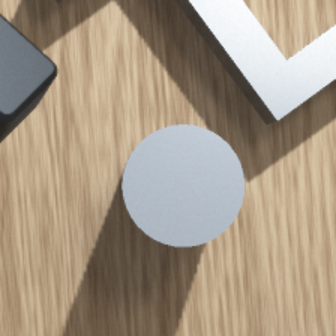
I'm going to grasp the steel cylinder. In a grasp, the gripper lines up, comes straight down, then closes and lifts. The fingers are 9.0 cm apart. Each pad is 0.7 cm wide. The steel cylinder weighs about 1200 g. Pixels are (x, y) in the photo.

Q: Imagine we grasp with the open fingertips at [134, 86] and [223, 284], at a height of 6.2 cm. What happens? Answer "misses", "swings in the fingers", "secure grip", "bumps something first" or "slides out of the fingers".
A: secure grip
